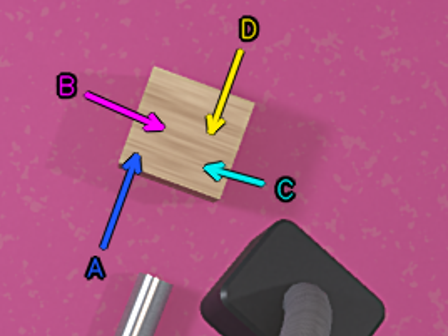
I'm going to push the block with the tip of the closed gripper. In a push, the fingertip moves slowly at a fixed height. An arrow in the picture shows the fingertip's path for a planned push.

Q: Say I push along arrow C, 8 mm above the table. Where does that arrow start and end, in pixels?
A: From (262, 183) to (206, 167)

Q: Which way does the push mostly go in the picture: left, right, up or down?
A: left

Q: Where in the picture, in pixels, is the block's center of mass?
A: (184, 136)

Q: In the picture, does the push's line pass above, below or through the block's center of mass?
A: Below it

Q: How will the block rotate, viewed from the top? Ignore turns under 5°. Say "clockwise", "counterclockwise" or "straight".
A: clockwise
